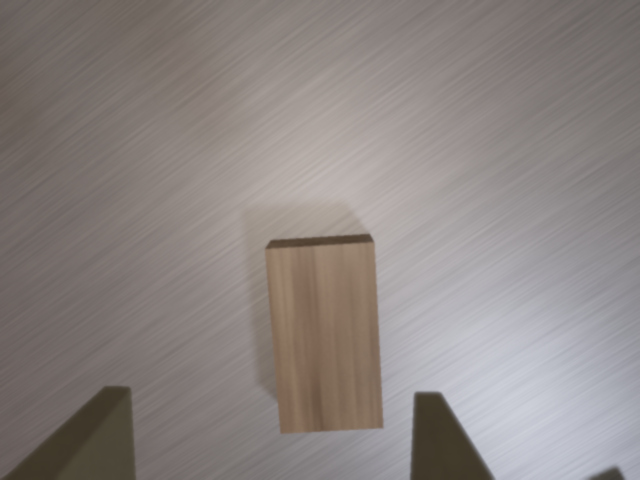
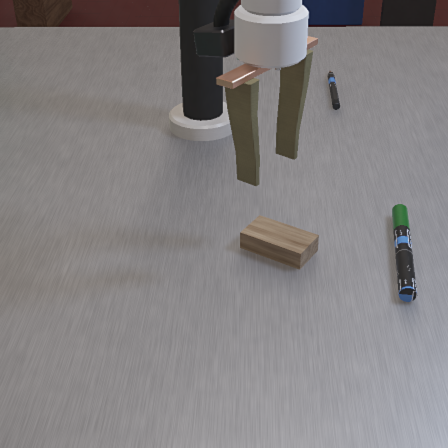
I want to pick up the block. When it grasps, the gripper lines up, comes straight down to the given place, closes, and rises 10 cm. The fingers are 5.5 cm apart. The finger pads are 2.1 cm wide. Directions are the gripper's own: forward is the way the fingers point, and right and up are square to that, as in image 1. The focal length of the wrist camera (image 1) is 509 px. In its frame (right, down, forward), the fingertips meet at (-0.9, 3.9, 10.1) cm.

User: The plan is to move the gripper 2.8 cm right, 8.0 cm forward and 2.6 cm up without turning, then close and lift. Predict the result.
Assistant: A finger hits the block on the way in.

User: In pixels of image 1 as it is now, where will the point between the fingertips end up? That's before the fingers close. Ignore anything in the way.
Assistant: (378, 241)

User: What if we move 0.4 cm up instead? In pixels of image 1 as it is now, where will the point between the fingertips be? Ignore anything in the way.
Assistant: (272, 422)

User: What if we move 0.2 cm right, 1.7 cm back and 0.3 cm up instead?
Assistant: (274, 479)

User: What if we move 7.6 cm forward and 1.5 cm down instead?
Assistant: (295, 357)

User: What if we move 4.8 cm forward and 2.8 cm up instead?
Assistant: (289, 252)

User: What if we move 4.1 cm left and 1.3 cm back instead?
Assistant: (25, 478)
